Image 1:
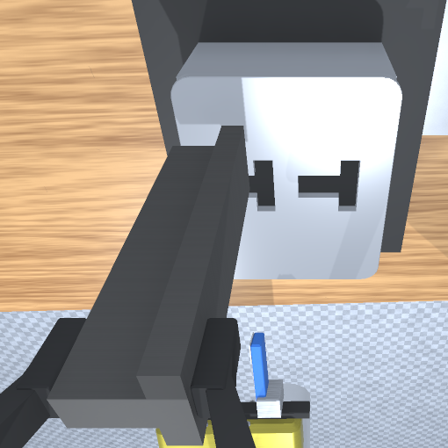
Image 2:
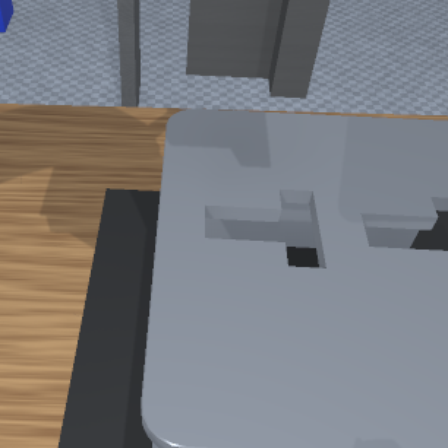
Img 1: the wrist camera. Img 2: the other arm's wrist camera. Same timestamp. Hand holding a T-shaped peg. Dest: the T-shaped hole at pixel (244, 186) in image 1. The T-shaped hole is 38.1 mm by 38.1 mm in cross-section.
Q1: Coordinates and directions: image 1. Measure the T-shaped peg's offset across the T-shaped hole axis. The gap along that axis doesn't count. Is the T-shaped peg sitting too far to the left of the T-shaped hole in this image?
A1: Yes
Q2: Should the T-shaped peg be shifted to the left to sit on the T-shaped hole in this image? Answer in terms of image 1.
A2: No
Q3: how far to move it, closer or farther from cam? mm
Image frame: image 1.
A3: farther, 33.5 mm
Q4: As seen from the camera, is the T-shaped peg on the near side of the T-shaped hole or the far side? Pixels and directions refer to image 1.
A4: near
